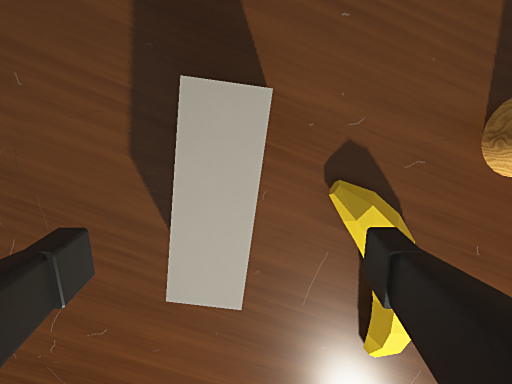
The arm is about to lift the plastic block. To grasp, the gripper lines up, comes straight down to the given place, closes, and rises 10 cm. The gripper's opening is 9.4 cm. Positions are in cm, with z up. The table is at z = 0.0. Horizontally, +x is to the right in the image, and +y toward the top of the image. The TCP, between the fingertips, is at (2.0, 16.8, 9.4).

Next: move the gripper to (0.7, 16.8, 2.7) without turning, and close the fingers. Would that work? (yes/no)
yes

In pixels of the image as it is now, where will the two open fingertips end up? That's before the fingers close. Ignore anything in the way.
(131, 196) and (300, 195)

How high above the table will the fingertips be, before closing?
2.7 cm

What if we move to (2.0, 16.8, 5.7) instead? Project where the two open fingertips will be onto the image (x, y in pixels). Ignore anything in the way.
(133, 214) and (337, 214)

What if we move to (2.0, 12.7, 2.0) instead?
(163, 256) and (317, 256)

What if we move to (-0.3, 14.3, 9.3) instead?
(43, 310) and (294, 310)

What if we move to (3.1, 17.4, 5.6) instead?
(157, 200) and (361, 200)

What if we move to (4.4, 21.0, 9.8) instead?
(148, 129) and (463, 128)

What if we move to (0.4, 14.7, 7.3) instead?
(87, 272) and (304, 272)
